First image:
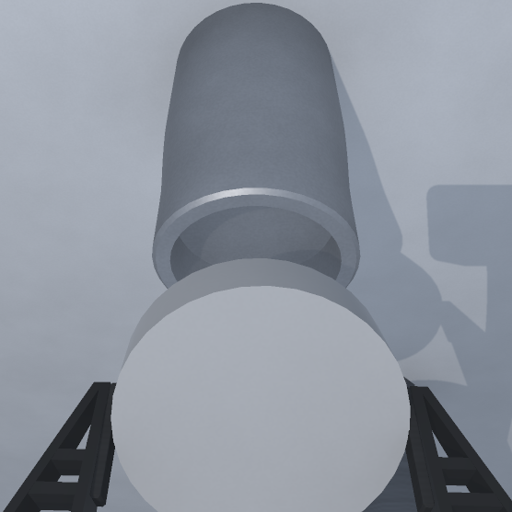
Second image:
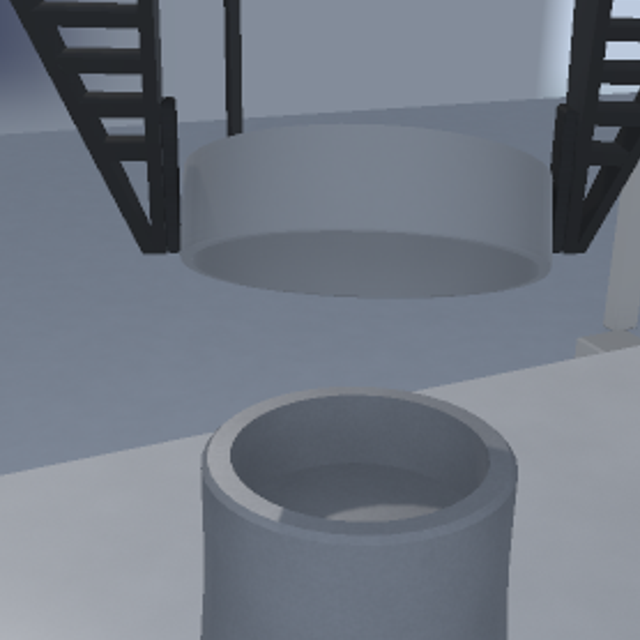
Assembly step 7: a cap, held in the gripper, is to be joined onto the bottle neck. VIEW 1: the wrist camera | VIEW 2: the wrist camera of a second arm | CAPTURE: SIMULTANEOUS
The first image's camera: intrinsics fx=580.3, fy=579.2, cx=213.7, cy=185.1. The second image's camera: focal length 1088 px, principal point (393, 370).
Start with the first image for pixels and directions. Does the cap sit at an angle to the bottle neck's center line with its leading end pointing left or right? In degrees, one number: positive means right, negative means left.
-2.9

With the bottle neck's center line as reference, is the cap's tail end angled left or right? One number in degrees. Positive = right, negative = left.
2.9

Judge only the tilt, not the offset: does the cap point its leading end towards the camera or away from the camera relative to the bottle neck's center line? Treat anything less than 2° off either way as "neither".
away

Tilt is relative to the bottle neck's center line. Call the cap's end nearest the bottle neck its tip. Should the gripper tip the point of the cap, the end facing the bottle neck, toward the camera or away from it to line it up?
Toward the camera

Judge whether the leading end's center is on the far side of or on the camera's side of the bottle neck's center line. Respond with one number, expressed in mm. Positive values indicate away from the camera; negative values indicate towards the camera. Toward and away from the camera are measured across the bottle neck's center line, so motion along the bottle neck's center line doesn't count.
-0.2

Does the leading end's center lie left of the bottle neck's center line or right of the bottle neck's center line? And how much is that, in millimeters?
0.0 mm
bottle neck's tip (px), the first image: (254, 265)
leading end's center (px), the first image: (255, 382)
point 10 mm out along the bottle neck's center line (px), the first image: (255, 297)
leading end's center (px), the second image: (366, 270)
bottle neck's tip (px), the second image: (360, 451)
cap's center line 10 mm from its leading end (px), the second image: (368, 207)
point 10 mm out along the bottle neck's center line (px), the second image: (362, 398)
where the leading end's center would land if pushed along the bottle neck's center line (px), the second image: (360, 451)
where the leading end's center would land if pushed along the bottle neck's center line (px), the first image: (254, 265)
